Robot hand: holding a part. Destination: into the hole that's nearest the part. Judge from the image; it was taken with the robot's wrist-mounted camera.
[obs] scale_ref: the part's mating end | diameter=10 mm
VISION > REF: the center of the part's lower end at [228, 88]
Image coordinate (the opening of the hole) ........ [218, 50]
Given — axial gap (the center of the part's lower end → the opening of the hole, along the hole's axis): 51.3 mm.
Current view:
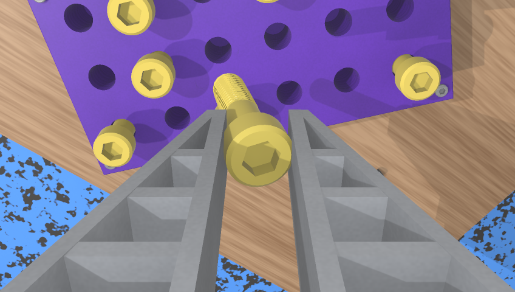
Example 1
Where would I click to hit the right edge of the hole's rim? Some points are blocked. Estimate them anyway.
[231, 51]

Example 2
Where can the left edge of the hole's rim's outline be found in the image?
[204, 49]

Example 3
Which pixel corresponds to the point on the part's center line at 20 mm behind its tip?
[240, 113]

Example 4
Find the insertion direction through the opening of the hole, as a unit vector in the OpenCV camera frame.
[-0.04, -0.45, 0.89]

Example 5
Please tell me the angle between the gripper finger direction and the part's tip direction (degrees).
12.2

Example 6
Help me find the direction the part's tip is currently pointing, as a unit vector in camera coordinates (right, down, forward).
[-0.21, -0.45, 0.87]

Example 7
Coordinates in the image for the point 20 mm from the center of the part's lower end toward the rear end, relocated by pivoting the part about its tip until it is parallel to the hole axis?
[227, 114]

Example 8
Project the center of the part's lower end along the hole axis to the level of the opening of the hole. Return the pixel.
[230, 44]

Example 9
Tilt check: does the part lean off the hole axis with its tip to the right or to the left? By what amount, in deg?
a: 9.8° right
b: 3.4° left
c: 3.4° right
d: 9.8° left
d

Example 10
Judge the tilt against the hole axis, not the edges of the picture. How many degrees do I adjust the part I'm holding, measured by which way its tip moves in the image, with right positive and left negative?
9.8°

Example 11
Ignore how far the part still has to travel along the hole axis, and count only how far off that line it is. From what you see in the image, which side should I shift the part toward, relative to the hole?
The left

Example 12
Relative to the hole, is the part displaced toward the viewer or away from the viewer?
Toward the viewer

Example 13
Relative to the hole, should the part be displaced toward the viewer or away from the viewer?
Away from the viewer

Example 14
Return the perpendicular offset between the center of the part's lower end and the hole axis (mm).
5.6
